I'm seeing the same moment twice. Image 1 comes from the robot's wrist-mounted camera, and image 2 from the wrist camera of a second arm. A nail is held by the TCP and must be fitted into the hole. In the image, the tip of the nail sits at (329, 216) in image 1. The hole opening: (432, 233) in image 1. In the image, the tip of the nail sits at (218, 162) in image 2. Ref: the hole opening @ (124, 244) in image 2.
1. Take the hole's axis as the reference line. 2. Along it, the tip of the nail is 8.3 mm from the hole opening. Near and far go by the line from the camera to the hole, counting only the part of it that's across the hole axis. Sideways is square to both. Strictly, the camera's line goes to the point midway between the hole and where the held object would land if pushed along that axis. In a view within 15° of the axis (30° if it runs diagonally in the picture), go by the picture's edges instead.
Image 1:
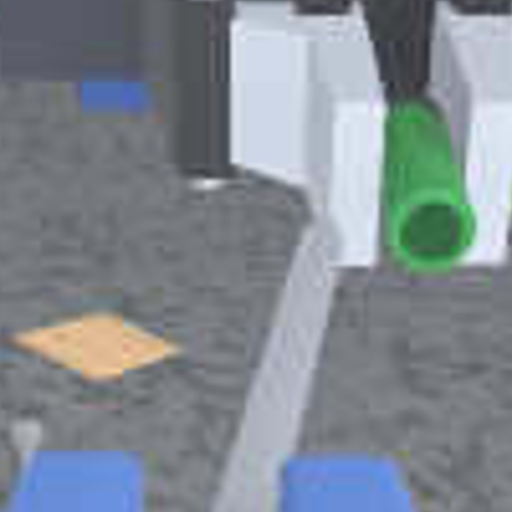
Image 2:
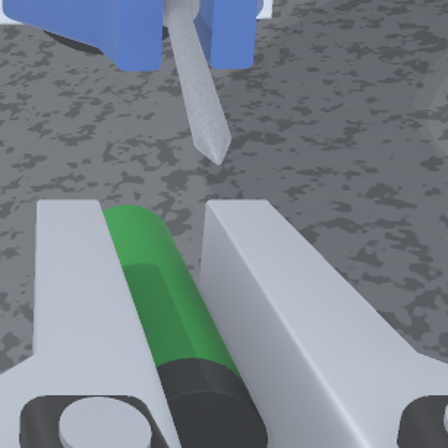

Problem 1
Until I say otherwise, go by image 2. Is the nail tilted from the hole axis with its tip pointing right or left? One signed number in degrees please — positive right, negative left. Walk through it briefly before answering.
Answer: Tip at (218, 162)
50 mm back along its center line: (182, 33)
If it were straight, that would be at (132, 44)
The difference has a component of 49.8 px right
At about 6.05 px/mm, that's 49.8 / 6.05 = 8.2 mm
Its tail end leans asin(8.2 / 50) = 9° that way, so its tip points left
Final answer: -9
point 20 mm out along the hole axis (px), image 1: (455, 322)
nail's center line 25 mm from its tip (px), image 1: (298, 325)
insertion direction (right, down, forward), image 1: [0.01, -0.63, 0.77]
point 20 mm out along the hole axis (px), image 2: (95, 167)
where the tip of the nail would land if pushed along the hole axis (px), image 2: (242, 194)
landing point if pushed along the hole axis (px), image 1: (325, 183)
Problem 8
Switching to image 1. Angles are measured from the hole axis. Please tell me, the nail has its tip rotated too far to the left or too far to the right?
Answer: Too far to the right.
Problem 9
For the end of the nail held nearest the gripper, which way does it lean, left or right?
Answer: left
